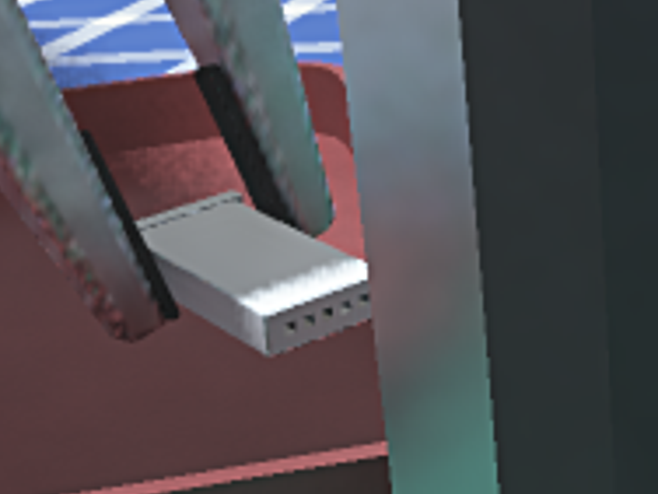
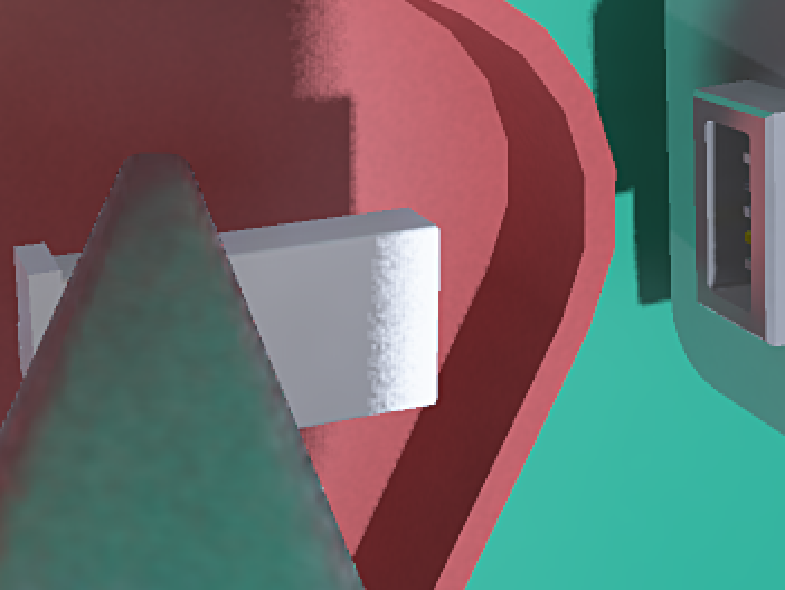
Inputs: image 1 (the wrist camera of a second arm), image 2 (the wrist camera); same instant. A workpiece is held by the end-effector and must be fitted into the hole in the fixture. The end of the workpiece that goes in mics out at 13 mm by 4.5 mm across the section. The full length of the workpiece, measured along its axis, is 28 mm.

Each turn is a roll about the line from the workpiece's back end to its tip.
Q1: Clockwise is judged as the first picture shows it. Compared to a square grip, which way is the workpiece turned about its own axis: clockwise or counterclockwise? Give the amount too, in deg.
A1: clockwise, 11°
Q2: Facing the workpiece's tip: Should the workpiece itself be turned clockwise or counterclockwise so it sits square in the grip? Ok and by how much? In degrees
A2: counterclockwise, 11°
